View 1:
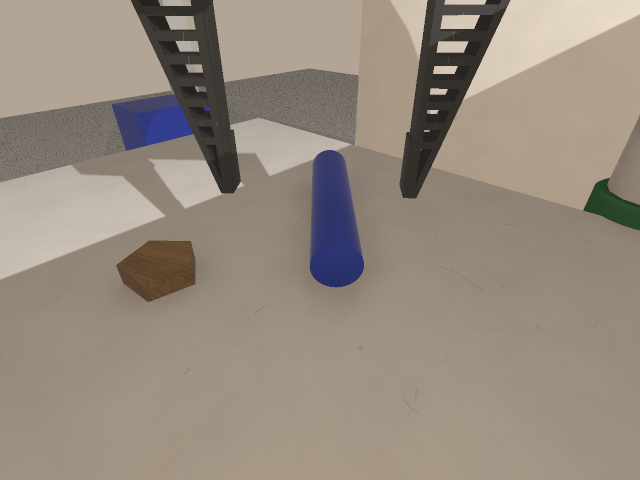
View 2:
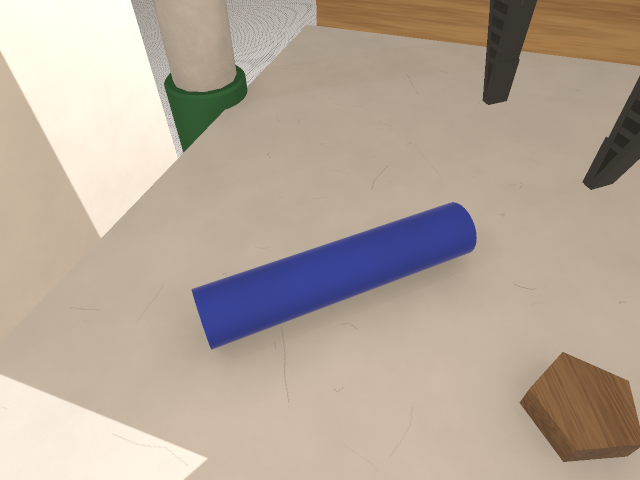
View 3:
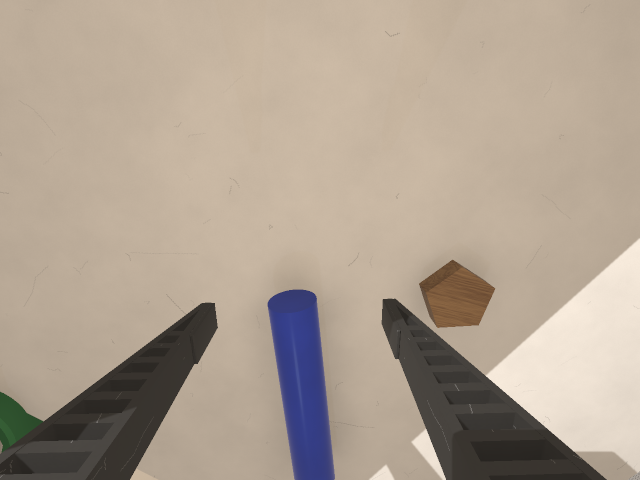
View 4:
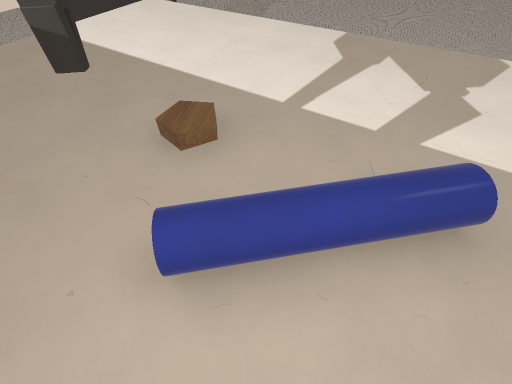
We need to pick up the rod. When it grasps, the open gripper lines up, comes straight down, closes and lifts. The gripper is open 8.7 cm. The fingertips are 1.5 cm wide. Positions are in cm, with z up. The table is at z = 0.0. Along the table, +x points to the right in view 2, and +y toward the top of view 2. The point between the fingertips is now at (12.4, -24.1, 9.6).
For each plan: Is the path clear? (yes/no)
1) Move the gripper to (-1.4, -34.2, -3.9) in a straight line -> no
